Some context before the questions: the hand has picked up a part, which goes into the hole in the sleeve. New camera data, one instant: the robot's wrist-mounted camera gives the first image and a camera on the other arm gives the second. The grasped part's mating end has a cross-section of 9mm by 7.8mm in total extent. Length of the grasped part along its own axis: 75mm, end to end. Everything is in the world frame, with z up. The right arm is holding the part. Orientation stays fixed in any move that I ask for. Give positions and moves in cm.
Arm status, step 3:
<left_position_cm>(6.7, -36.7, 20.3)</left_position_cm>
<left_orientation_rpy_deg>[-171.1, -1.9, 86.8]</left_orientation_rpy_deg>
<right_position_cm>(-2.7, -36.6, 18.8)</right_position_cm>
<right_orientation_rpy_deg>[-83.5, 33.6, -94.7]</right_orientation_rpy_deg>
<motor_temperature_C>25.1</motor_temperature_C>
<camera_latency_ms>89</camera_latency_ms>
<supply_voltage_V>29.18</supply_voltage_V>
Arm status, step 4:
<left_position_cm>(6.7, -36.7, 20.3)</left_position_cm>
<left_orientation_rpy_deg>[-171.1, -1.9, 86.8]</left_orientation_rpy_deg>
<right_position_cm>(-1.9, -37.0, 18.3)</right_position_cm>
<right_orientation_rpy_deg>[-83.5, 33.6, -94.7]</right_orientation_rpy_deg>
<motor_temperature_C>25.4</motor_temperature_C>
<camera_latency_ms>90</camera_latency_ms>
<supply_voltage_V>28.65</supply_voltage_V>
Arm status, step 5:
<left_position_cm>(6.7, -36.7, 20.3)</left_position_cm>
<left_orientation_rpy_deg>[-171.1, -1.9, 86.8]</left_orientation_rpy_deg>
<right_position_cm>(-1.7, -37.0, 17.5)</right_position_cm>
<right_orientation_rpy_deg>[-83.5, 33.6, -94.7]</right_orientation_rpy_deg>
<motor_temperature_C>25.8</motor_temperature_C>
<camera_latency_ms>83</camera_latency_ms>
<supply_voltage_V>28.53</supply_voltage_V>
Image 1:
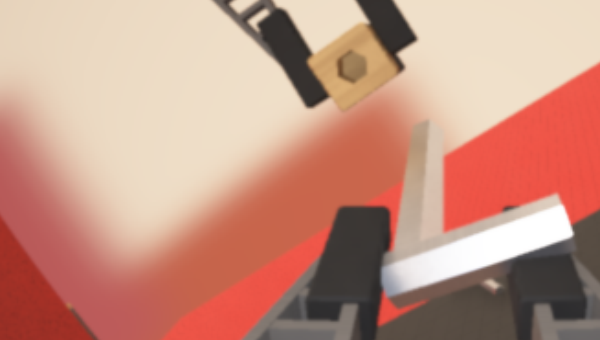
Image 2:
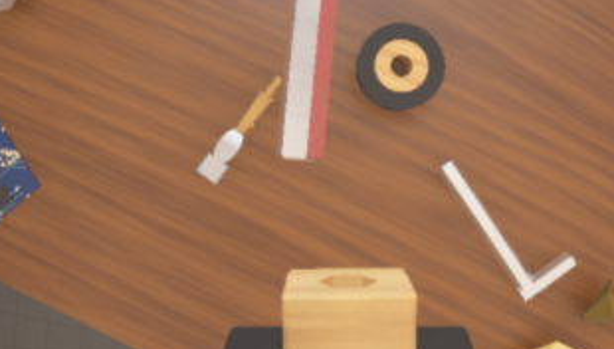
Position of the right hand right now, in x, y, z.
(-1.7, -37.0, 17.5)
